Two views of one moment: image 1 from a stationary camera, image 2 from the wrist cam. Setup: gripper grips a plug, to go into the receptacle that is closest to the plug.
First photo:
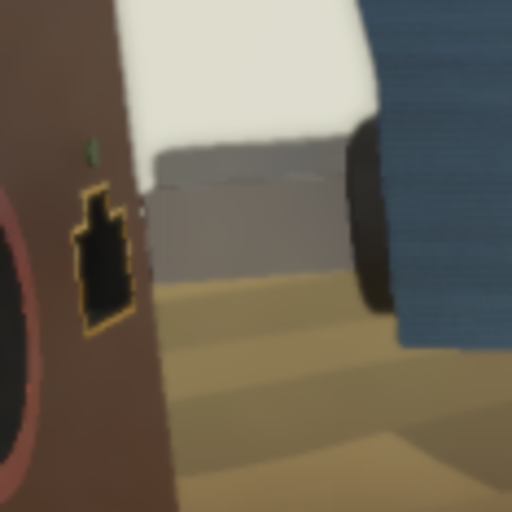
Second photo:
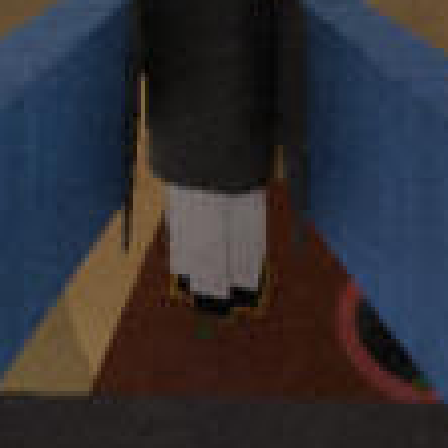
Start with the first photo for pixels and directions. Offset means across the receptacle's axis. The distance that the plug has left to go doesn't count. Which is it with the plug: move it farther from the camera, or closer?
Move it farther from the camera, 1 mm.
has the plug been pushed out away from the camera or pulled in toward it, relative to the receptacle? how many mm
pulled in toward the camera, 1 mm
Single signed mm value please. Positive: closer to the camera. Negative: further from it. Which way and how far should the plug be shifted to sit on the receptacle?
-1
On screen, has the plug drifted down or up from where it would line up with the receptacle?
Up
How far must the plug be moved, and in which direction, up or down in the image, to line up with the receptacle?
3 mm down
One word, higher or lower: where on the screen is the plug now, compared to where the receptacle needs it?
higher
